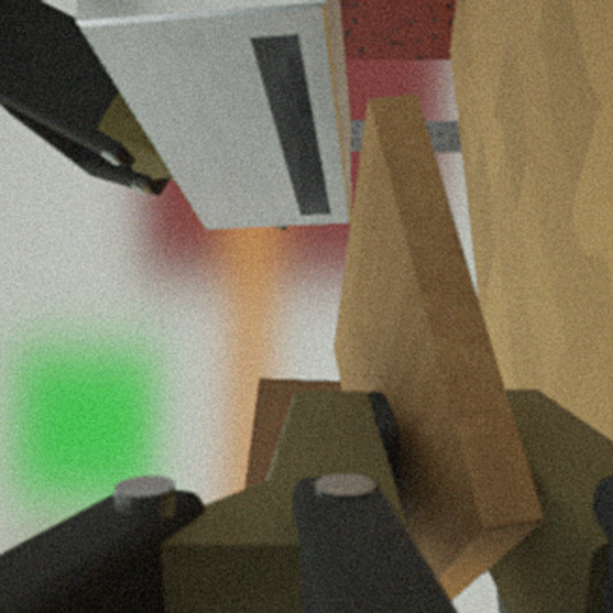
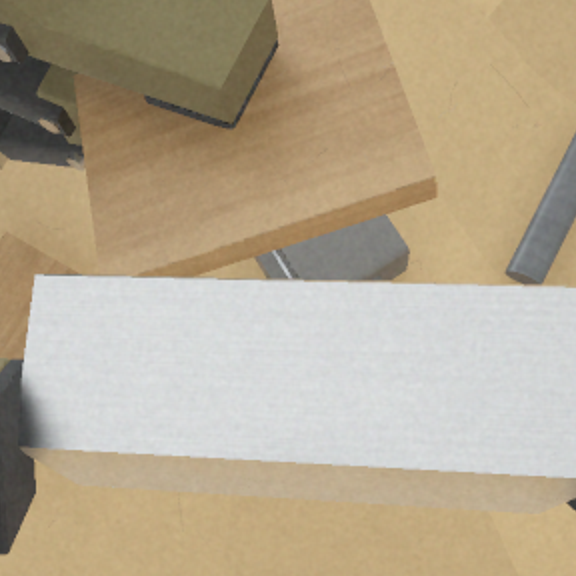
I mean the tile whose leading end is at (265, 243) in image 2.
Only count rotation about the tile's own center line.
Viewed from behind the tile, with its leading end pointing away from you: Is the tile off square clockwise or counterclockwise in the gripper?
clockwise
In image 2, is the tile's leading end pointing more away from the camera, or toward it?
toward
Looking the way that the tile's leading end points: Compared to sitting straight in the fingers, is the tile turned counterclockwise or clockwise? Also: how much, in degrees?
clockwise, 3°
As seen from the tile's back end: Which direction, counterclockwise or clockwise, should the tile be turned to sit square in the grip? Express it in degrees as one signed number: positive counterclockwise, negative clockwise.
3
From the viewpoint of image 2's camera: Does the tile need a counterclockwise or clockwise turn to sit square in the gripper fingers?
clockwise
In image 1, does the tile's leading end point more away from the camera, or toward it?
away
